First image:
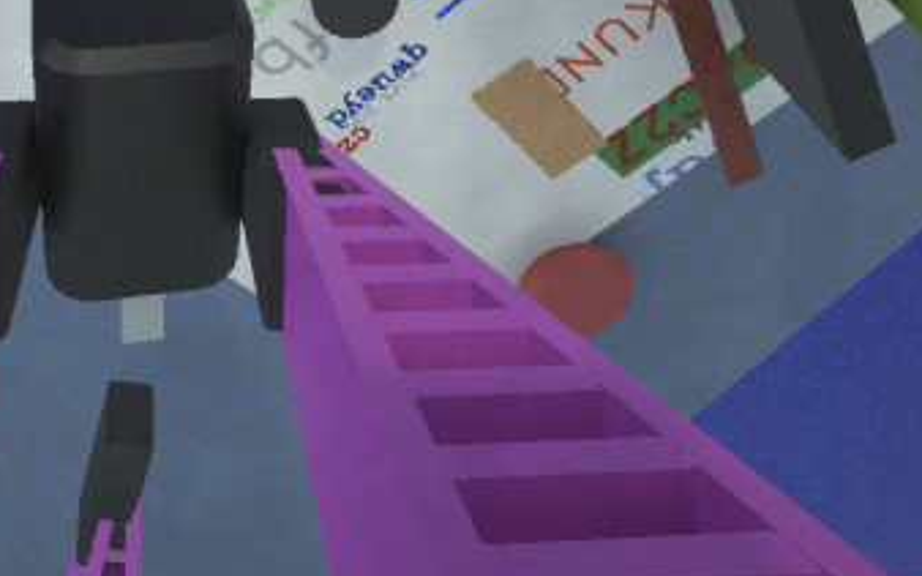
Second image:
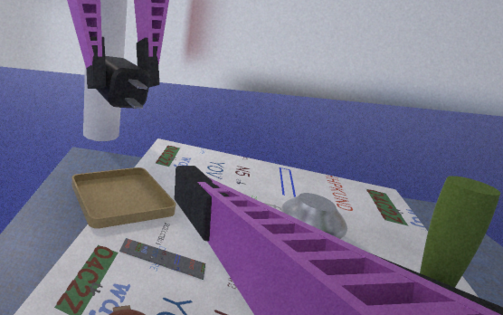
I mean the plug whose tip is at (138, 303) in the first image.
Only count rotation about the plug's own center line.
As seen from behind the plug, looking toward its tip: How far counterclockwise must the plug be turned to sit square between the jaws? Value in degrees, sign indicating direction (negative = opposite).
-6
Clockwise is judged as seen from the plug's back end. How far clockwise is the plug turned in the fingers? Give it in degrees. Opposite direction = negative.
-6
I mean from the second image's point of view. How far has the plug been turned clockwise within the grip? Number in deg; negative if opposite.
6
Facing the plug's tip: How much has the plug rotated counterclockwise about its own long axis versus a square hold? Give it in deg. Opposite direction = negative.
-6
